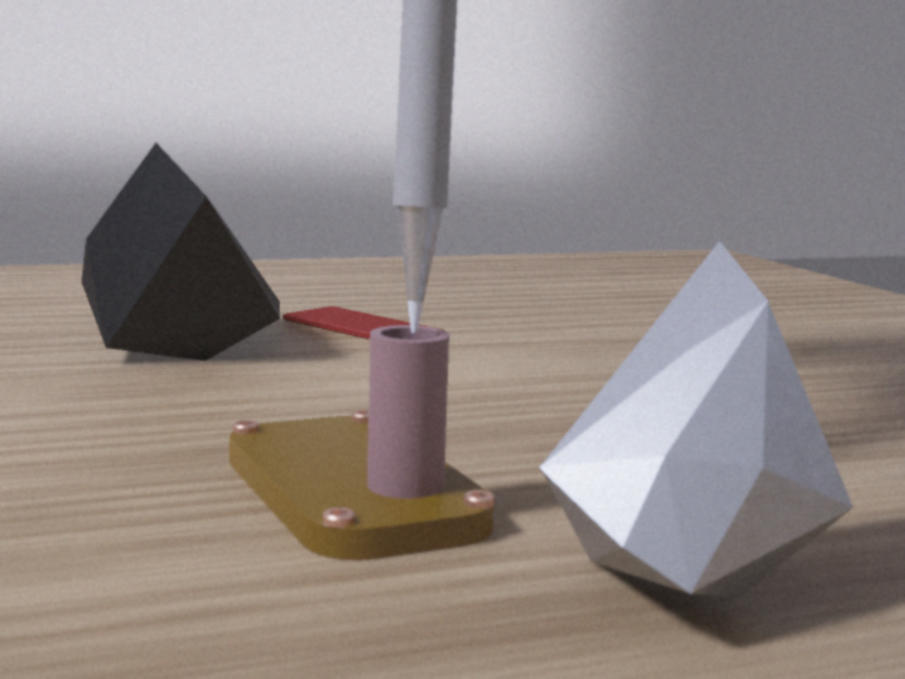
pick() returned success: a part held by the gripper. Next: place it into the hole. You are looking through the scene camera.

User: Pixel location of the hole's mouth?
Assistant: (410, 333)
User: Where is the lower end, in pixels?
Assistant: (414, 332)
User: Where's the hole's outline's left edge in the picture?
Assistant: (380, 332)
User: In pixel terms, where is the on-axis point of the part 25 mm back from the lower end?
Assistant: (419, 214)
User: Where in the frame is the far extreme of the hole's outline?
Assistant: (410, 327)
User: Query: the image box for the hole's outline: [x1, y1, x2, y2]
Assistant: [380, 327, 439, 339]
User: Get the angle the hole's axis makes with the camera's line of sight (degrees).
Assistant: 78°
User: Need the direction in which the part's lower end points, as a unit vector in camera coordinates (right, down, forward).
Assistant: [-0.05, 0.99, 0.11]
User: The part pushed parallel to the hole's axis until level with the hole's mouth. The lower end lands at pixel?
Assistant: (414, 335)
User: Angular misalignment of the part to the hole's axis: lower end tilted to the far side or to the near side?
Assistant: near side
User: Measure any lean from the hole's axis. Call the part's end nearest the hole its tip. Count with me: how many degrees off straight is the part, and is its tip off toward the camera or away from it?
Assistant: 6 degrees, toward the camera.
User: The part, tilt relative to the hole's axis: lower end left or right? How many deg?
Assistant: left, 1°
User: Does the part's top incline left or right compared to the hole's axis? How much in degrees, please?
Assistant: right, 1°
